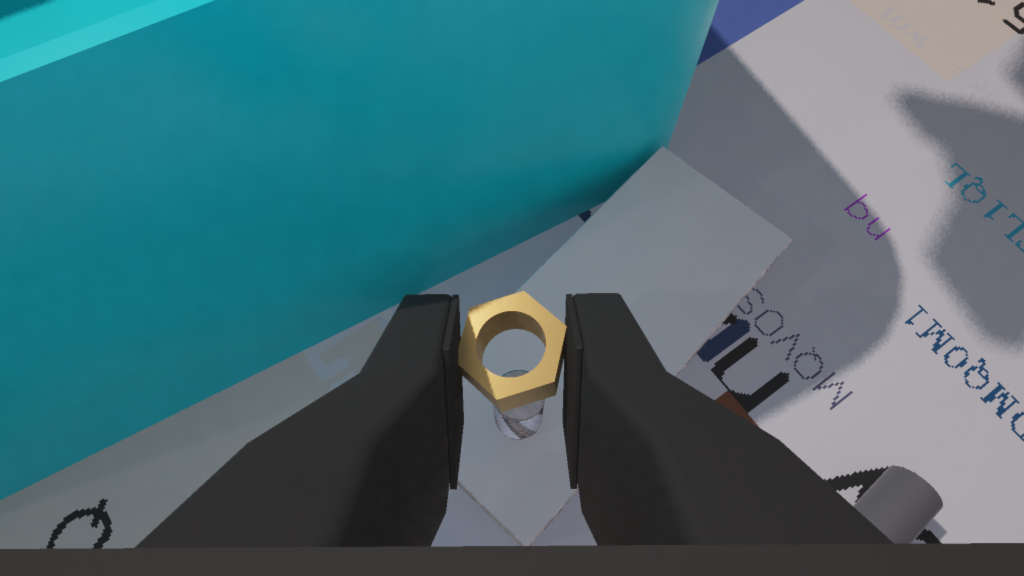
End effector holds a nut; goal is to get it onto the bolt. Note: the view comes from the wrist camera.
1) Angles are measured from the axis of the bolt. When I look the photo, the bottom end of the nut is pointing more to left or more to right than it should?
right
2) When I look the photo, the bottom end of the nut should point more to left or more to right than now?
left
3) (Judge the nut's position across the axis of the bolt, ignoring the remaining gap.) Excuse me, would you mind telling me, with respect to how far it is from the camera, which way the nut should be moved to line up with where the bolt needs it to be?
Nearer the camera
